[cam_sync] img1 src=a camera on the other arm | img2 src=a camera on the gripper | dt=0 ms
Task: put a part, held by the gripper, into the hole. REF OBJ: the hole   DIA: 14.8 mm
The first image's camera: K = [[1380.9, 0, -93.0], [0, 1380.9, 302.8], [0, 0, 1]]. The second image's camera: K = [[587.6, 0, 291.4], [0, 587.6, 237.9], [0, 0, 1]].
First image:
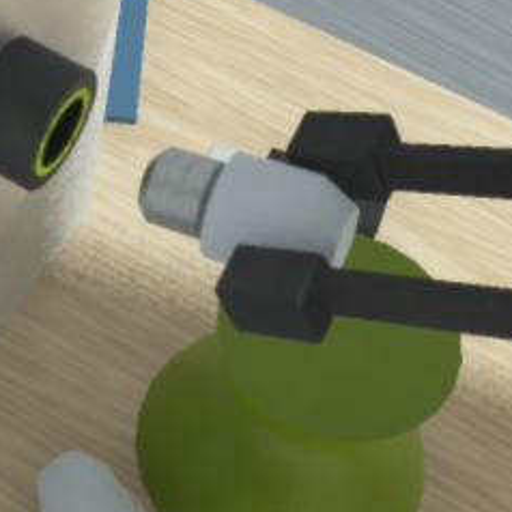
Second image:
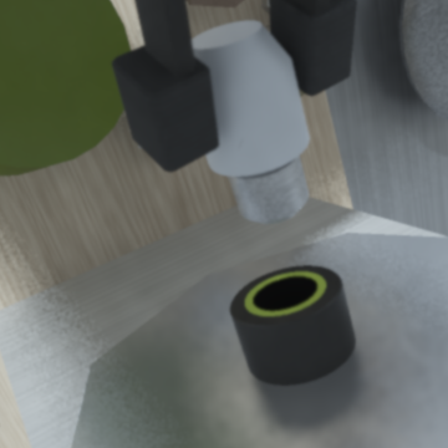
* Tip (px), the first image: (149, 181)
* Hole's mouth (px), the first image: (62, 132)
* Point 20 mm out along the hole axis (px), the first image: (155, 182)
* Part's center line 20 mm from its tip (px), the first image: (255, 214)
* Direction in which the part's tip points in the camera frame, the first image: [-0.85, -0.33, 0.41]
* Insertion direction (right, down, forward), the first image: [-0.81, -0.50, 0.31]
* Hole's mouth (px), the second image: (285, 292)
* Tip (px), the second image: (276, 209)
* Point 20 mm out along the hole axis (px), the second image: (261, 209)
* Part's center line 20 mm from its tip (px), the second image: (250, 120)
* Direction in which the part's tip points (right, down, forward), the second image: [0.22, 0.79, 0.56]
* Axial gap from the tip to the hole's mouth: 20 mm
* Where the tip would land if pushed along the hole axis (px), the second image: (299, 292)
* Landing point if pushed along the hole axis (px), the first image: (57, 131)
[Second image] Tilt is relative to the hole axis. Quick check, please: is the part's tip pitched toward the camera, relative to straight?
No
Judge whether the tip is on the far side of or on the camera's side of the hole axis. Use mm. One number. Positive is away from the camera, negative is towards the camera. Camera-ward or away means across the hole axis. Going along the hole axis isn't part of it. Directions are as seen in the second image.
-2
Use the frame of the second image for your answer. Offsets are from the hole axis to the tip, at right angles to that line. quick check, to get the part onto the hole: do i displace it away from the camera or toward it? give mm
away from the camera, 2 mm
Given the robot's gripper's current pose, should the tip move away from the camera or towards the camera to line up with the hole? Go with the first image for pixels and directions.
Away
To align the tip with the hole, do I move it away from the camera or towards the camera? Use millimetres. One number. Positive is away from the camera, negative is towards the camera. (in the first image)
3
